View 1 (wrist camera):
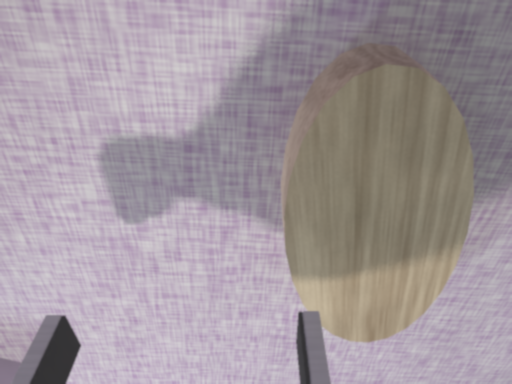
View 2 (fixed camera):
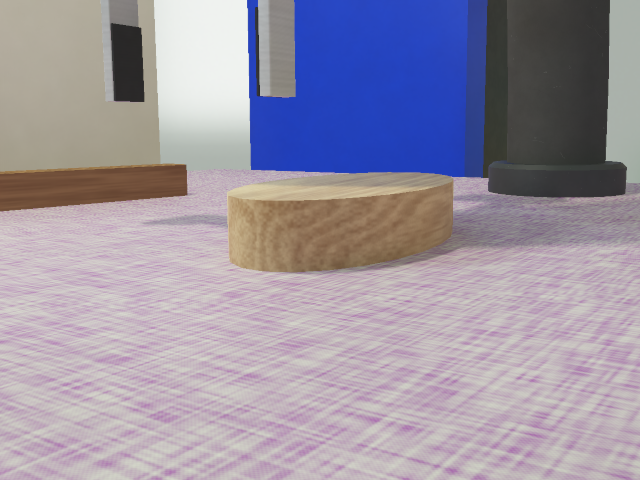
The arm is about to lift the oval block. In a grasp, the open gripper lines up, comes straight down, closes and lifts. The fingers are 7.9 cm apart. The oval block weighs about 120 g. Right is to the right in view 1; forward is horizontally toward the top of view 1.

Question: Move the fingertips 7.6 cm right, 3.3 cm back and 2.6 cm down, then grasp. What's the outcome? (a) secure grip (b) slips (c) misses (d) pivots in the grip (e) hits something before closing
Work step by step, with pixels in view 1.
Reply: Open fingertips: (280, 320) and (452, 317)
Their height above the table: 3.1 cm
Way in: clear.
Between the pads: nothing. They close 0.9 cm short of it.
Answer: c
